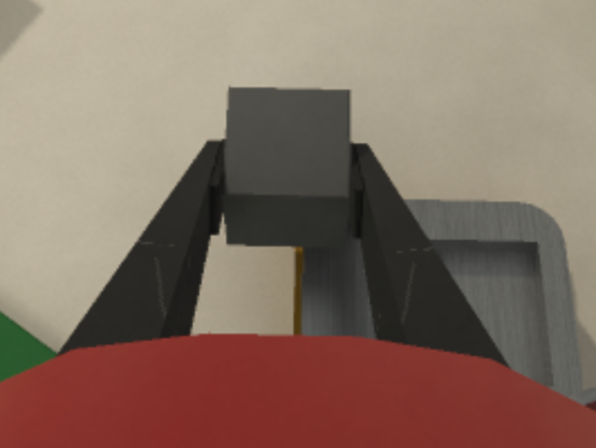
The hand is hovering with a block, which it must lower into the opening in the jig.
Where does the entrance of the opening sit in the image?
(471, 309)
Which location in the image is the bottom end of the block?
(286, 195)
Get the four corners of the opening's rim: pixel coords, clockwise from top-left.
(394, 238), (537, 241), (554, 386), (399, 382)
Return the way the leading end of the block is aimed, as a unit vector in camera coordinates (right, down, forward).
[-0.01, 0.48, 0.88]
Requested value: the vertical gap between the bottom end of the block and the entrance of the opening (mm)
4.2
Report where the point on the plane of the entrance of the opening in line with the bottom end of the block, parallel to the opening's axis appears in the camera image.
(286, 204)
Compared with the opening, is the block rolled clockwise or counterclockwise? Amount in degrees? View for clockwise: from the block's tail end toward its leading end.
0°
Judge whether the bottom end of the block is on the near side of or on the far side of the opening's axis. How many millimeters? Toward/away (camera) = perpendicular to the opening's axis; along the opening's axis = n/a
10.6 mm to the far side
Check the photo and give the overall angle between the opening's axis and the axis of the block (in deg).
0
